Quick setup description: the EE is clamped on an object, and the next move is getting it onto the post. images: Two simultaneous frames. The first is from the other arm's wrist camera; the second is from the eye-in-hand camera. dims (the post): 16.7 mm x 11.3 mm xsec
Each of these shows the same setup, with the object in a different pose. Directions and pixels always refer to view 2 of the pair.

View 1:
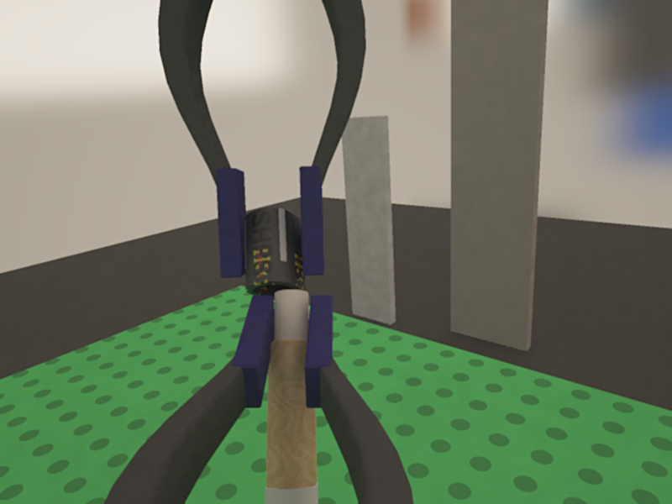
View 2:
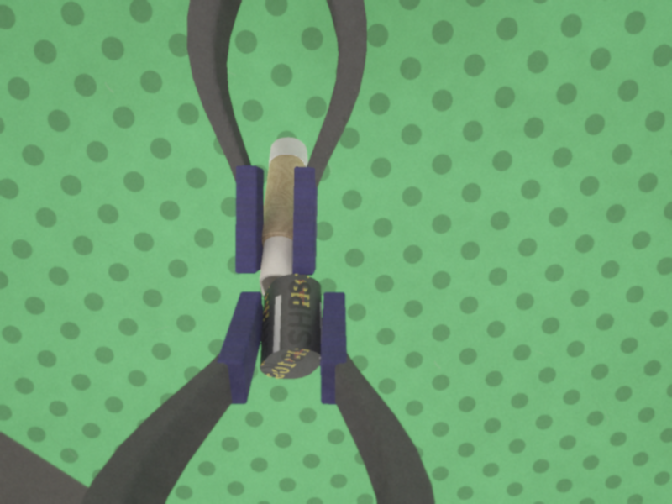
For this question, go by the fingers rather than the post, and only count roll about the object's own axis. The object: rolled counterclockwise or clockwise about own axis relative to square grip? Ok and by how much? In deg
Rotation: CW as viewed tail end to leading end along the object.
27° clockwise

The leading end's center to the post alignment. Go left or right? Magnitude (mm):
5 mm left

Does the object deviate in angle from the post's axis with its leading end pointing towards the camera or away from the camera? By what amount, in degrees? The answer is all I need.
1° towards

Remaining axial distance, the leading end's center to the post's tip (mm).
2 mm

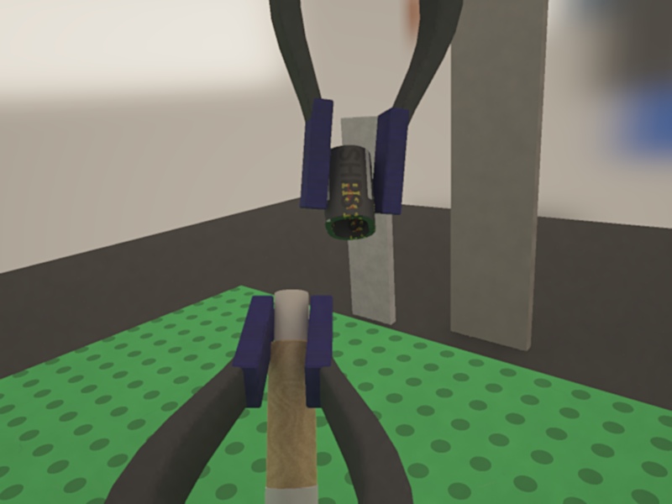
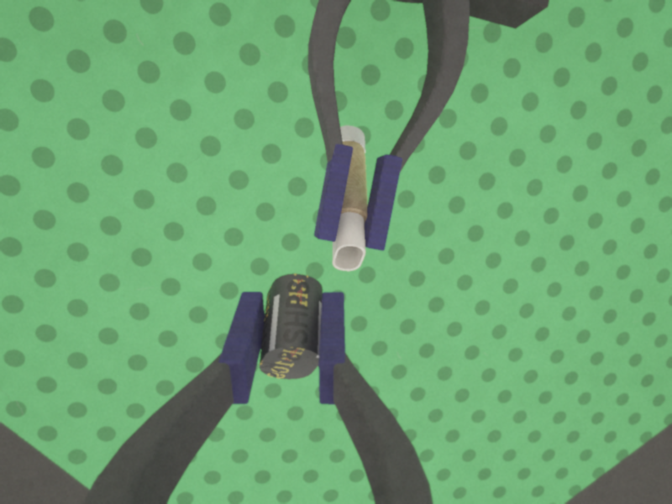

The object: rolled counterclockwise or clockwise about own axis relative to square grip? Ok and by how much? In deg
21° clockwise

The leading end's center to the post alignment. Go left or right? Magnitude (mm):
19 mm right

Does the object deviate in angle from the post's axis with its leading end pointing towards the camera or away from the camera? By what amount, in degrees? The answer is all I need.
0°

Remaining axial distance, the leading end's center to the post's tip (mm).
22 mm
